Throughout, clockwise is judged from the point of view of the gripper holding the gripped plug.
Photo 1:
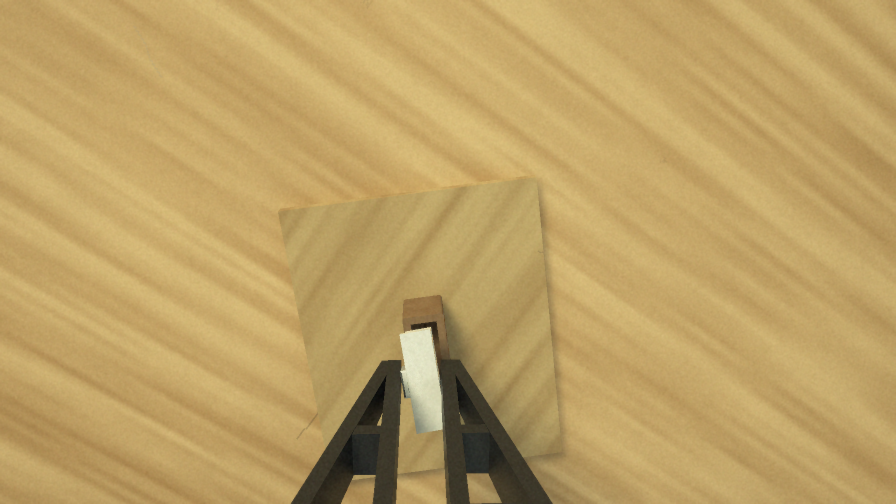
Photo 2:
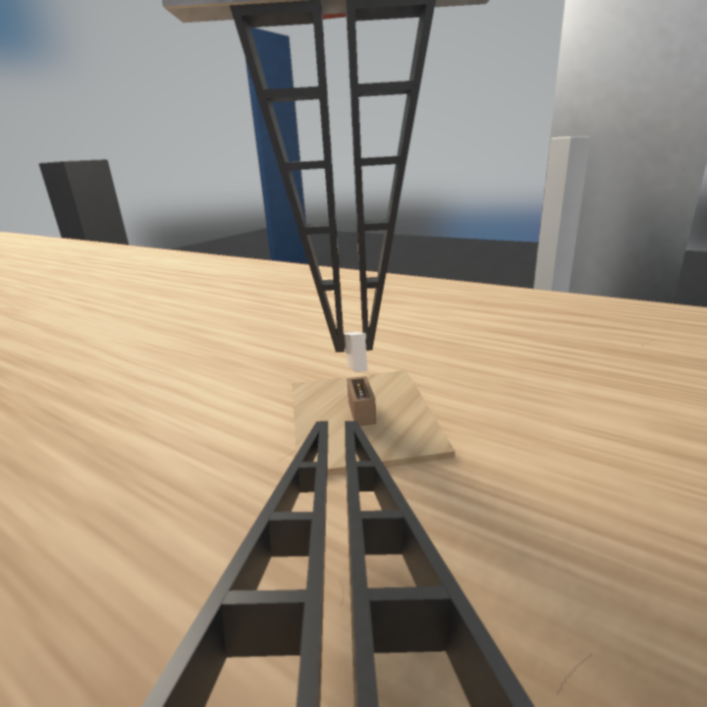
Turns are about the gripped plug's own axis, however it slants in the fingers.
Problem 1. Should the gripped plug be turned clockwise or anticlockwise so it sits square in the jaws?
clockwise
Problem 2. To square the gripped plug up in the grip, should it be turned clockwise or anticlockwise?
clockwise
